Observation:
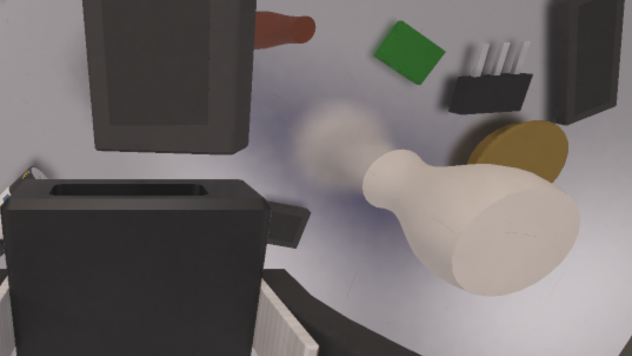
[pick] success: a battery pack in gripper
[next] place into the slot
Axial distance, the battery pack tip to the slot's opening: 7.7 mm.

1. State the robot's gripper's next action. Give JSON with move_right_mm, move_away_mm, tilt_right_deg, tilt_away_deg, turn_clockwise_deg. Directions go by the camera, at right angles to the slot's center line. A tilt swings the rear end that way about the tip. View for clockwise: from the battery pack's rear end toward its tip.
{"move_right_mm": -7.6, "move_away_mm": -0.8, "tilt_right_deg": 4, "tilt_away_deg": 1, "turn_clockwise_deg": -32}
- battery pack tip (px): [168, 149]
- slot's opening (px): [128, 189]
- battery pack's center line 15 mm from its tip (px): [166, 63]
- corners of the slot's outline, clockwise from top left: [55, 183], [201, 183], [210, 195], [47, 195]
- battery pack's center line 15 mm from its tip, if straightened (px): [171, 63]
